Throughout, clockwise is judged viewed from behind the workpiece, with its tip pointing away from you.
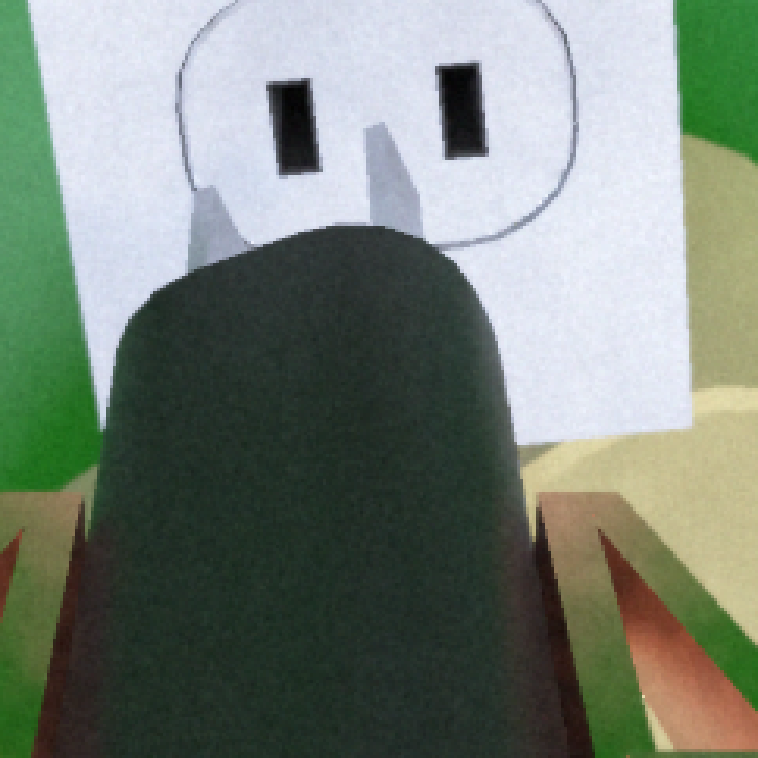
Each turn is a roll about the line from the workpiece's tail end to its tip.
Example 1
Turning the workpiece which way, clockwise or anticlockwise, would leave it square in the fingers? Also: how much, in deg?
Clockwise, 23°
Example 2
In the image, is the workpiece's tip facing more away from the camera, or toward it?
Away
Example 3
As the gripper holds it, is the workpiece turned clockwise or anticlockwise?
Anticlockwise
